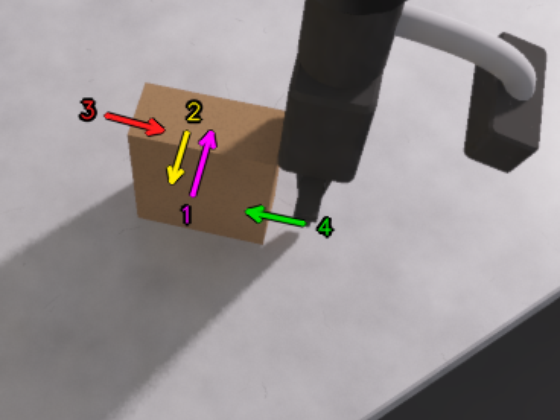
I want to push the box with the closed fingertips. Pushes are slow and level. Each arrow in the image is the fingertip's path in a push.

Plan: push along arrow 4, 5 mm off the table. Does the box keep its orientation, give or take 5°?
Yes.

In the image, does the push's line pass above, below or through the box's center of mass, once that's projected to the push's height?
Through it

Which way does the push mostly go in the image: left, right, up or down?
left
